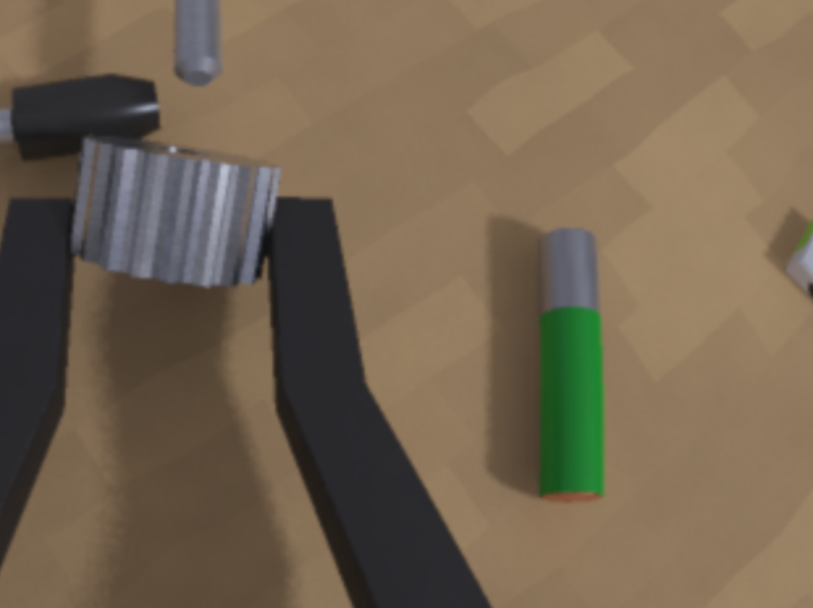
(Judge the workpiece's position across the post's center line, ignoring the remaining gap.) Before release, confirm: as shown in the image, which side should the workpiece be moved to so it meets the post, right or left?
Right
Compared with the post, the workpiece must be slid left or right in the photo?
Right
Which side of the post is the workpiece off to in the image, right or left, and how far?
Left, 2.4 mm
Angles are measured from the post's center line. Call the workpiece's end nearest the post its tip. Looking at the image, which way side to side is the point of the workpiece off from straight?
Right
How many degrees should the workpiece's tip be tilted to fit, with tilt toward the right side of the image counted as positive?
-9.1°
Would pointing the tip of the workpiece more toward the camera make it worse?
Yes
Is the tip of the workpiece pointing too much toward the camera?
Yes
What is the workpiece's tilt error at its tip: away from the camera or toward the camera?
The tip is off by 33.5° toward the camera.
